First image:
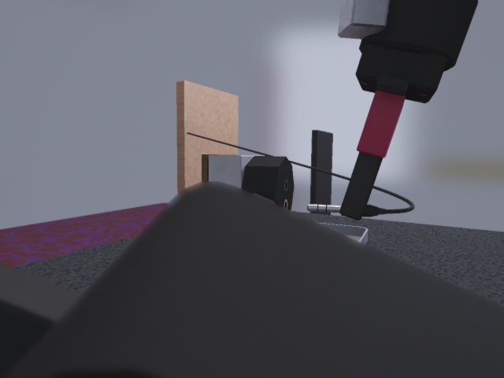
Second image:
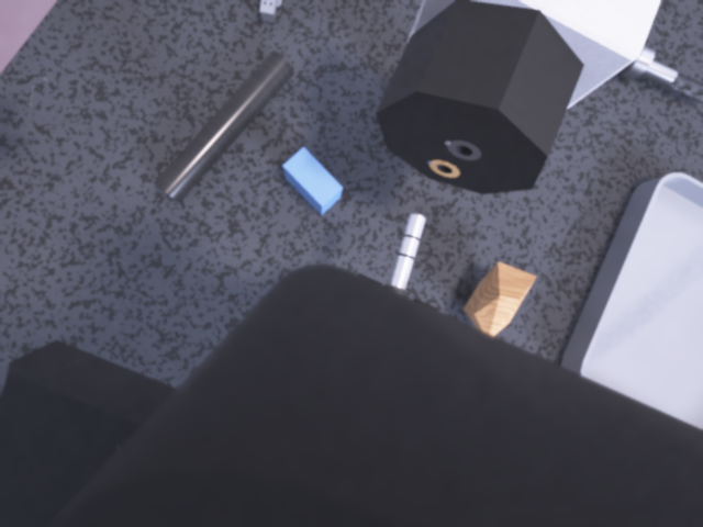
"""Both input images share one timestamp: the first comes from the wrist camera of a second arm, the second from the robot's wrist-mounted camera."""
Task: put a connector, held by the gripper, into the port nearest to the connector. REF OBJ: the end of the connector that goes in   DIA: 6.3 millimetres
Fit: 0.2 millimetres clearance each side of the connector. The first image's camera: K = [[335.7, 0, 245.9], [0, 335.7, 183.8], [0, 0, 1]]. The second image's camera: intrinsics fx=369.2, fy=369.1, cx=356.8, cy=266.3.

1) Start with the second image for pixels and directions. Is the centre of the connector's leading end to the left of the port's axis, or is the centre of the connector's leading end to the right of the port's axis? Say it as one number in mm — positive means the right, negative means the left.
-2.4
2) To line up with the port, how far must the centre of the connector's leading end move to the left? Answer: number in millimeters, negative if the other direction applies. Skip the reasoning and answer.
-2.4
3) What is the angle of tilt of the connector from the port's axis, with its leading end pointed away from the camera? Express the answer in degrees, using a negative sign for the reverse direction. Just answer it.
-1
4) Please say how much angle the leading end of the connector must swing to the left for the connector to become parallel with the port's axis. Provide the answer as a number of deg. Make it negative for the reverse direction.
-7
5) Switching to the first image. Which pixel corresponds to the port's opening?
(285, 205)
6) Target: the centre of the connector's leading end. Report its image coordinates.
(307, 207)
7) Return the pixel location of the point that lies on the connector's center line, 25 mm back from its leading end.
(335, 209)
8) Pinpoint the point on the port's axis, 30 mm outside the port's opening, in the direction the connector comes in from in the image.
(317, 207)
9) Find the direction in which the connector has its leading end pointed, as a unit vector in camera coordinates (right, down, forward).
[-0.96, -0.03, 0.28]
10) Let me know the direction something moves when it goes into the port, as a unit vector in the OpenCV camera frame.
[-0.92, -0.04, 0.39]
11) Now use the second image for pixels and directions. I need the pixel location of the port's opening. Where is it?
(444, 169)
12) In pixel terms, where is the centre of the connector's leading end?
(418, 215)
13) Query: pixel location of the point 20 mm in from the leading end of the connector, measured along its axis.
(403, 264)
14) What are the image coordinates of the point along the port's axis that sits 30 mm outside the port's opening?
(415, 238)
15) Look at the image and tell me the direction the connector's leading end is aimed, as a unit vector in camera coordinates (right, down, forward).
[0.29, -0.95, 0.09]
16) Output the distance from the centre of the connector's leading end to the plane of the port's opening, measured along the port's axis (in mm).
21.2
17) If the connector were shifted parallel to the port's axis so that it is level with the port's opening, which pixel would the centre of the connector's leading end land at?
(438, 166)
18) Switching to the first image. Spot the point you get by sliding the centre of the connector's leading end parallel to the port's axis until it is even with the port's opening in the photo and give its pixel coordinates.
(285, 206)
